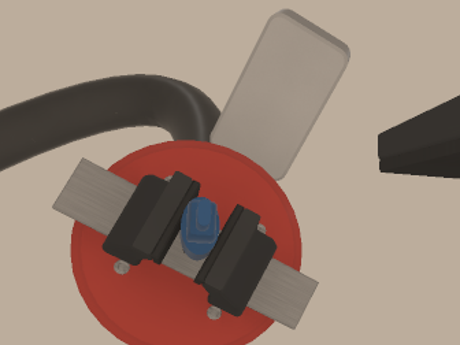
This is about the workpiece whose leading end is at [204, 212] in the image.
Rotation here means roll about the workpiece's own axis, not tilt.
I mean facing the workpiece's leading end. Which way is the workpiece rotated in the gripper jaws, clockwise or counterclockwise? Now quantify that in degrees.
25.3° counterclockwise

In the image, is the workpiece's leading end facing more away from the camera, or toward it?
Toward

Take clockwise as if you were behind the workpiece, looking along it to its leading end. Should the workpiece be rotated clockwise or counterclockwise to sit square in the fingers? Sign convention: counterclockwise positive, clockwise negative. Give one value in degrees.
25.3
